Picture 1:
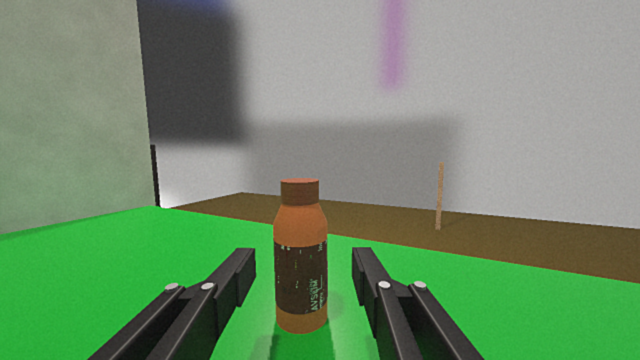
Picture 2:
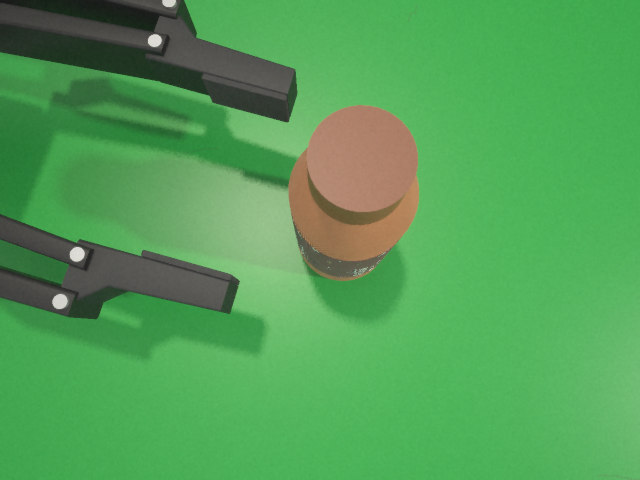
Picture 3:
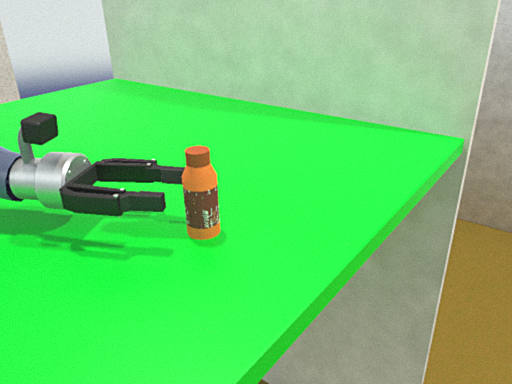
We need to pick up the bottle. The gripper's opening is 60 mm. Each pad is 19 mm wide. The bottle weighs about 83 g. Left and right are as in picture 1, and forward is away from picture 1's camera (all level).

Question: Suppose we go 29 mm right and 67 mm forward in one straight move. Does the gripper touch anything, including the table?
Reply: Yes
